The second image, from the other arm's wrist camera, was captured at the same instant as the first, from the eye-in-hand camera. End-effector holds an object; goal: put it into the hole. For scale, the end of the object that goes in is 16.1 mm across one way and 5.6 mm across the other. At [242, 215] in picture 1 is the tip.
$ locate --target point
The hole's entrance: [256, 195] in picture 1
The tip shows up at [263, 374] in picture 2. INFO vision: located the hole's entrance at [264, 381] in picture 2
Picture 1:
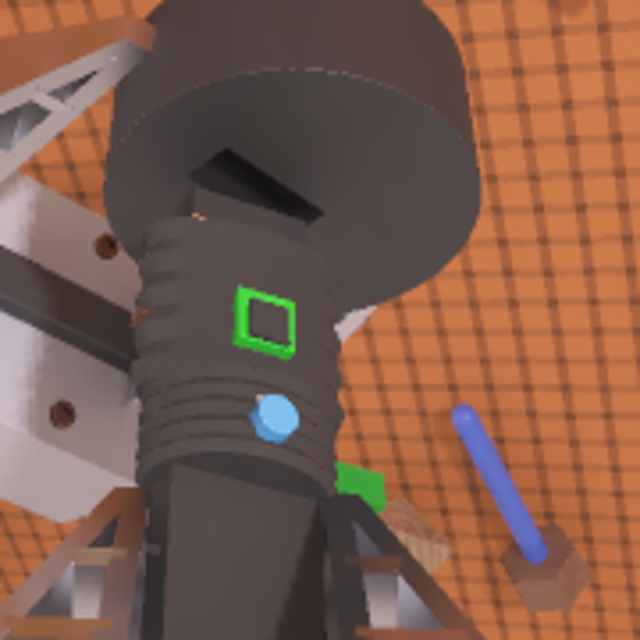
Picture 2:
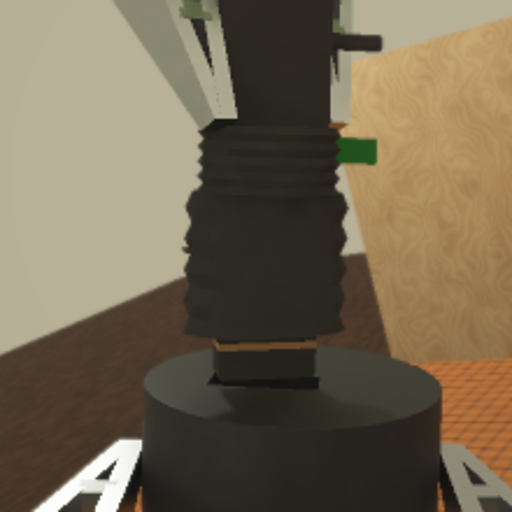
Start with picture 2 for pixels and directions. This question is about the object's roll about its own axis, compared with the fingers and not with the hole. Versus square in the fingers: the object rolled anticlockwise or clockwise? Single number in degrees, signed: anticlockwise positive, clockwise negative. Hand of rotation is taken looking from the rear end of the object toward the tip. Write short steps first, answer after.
Across its tip, its midline runs from [217, 376] to [308, 372]
Square in the fingers, that would run from [225, 381] to [299, 367]
So it's rolled about 24° clockwise
So: -24

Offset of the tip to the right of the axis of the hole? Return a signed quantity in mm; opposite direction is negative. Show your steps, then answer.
Tip at [263, 374], hole at [264, 381]
Gap along the axis ≈ 1.9 mm
Pushed straight in, it lands at [263, 385]
Its miss has a component of 1.2 px to the left
Scale that way ≈ 5.99 px/mm
Offset = 1.2 / 5.99 = 0.2 mm
So: -0.2

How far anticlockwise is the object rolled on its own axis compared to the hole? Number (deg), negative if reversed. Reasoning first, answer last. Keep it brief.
Across its tip, its midline runs from [217, 376] to [308, 372]
Matched to the hole, that would run from [217, 372] to [309, 376]
So it's rolled about 19° anticlockwise
So: 19

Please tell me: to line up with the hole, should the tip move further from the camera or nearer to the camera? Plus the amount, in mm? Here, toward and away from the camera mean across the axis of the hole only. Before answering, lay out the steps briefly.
Picture 2: tip at [263, 374], hole at [264, 381]
Picture 1: tip at [242, 215], hole at [256, 195]
Let g be the gap along the axis, d the offset away from picture 2's camera, and s the offset to the right in picture 2
s ≈ -0.2 mm
In picture 2 it looks 1.0 mm out along the axis: 0.96 g + 0.27 d = 1.0
In picture 1 it looks 2.8 mm out along the axis: 0.75 g - 0.52 d + 0.41 s = 2.8
Solving: g = 1.8 mm, d = -2.9 mm
So: 2.9 mm further
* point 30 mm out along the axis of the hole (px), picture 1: [254, 387]
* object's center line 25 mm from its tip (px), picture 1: [239, 374]
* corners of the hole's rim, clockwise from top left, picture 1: [185, 176], [226, 147], [326, 213], [284, 240]
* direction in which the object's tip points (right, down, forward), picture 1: [0.03, -0.70, 0.71]
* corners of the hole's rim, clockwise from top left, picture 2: [214, 372], [320, 377], [318, 390], [206, 384]
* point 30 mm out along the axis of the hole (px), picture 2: [269, 203]
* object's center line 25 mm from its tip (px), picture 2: [267, 224]
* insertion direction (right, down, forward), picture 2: [-0.03, 1.00, 0.06]
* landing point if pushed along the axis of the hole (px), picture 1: [242, 205]

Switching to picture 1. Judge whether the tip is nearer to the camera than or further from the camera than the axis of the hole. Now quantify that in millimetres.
2.1 mm further
